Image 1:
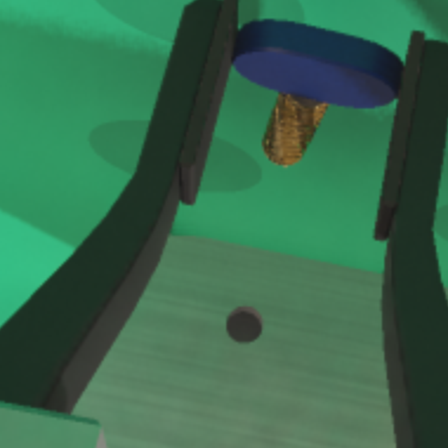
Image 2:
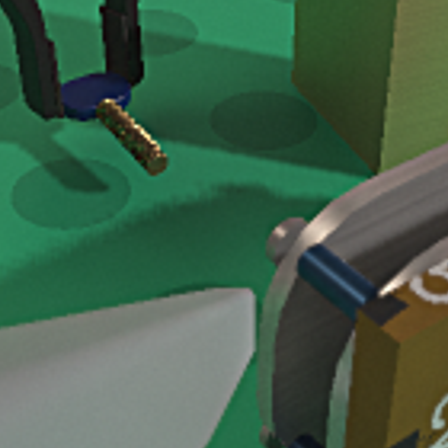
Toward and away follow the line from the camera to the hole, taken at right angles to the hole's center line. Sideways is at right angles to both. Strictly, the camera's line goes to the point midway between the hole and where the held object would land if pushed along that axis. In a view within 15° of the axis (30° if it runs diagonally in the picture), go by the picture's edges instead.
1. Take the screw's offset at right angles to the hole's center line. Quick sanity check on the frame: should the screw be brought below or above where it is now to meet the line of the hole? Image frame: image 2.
Above
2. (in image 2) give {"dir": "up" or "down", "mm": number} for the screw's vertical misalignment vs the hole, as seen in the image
{"dir": "down", "mm": 1.9}
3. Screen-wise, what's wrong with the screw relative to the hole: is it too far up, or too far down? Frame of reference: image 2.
It's too far down on the screen.
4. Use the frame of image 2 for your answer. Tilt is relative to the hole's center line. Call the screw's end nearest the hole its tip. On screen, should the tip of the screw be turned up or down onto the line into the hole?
up
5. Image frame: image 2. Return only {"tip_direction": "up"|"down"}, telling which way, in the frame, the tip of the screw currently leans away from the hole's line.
{"tip_direction": "down"}
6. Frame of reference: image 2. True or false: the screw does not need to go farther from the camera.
True
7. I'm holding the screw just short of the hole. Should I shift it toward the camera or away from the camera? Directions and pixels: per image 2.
I should shift it toward the camera.
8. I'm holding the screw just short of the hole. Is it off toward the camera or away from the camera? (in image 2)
It's off away from the camera.
